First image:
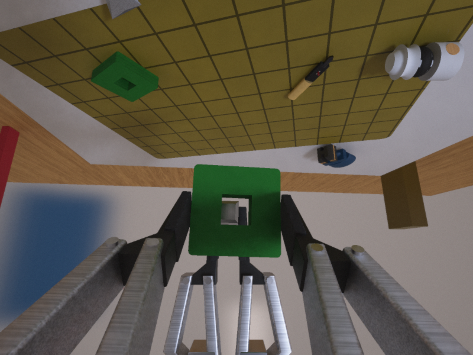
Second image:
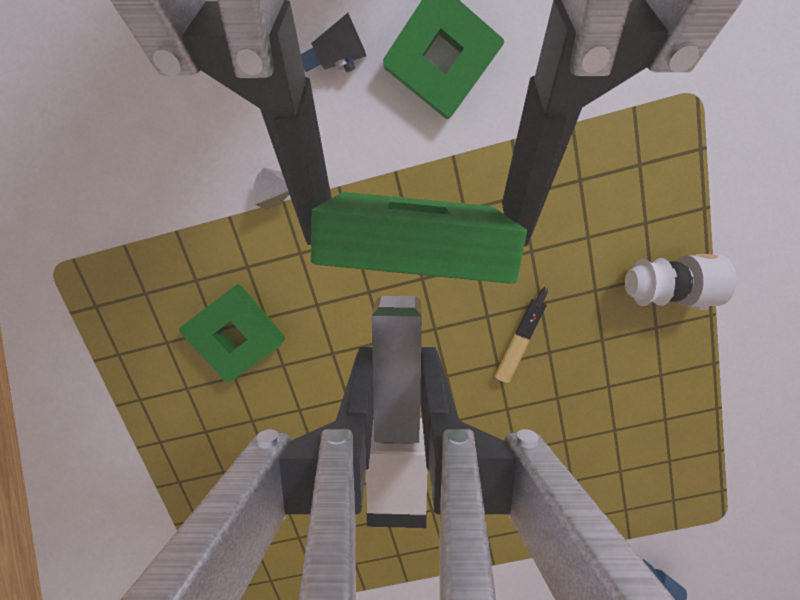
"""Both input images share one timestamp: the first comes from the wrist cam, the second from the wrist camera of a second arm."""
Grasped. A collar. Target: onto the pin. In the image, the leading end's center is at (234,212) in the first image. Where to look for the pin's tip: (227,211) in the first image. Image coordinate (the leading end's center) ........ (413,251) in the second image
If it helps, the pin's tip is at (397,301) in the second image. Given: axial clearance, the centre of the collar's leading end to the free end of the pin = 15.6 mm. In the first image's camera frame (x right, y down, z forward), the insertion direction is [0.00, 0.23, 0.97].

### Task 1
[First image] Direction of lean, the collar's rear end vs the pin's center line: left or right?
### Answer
right
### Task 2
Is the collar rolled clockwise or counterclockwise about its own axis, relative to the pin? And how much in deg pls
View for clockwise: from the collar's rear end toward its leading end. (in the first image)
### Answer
0°
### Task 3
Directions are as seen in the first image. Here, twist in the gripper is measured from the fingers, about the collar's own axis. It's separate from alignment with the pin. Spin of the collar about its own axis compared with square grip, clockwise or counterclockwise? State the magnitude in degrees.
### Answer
0°
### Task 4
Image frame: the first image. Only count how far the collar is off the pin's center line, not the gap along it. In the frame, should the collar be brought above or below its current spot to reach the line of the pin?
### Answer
Above
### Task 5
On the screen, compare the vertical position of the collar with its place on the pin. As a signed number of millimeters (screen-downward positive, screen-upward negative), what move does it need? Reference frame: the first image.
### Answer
-2.1 mm
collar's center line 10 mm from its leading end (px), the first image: (236,210)
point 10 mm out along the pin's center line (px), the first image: (227,209)
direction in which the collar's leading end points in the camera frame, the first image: [-0.09, 0.23, 0.97]
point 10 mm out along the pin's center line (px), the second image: (397,269)
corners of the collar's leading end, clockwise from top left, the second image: (341,229), (486,243), (519,284), (308,264)
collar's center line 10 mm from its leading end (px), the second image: (417,216)
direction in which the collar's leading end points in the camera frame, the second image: [-0.09, 0.94, 0.32]
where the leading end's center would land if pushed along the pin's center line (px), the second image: (413,303)
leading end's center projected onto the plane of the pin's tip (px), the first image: (234,214)
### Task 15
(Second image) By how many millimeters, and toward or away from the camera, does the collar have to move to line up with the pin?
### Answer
2.0 mm away from the camera.
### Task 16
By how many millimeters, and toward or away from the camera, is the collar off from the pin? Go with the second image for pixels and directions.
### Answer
2.0 mm toward the camera.
